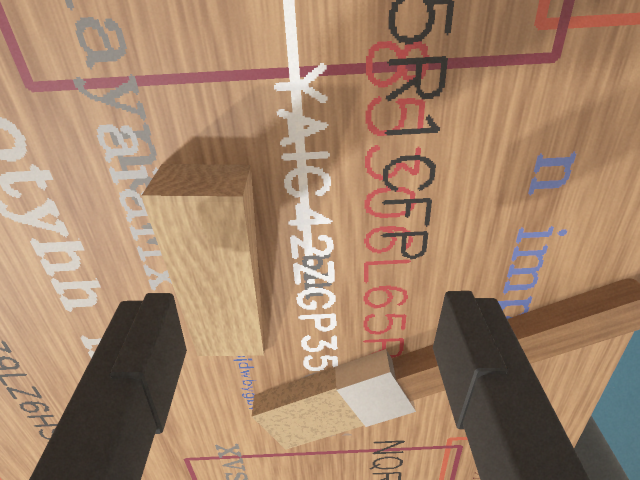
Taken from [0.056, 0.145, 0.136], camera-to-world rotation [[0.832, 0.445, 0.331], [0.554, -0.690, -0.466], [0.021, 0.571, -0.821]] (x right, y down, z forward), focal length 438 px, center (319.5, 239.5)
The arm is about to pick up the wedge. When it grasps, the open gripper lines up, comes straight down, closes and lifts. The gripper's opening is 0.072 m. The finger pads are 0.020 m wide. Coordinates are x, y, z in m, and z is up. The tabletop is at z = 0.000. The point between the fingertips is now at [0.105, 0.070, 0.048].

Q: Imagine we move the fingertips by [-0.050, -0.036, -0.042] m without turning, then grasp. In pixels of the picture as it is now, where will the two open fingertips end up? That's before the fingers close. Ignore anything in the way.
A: [35, 245] and [238, 244]

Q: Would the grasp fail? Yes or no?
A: Yes

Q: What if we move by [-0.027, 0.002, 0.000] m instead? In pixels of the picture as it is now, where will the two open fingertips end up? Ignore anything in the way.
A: [86, 278] and [367, 276]

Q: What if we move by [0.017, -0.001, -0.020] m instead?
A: [241, 301] and [458, 300]

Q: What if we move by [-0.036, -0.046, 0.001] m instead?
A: [4, 374] and [247, 371]

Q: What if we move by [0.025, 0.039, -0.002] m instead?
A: [333, 264] and [605, 262]
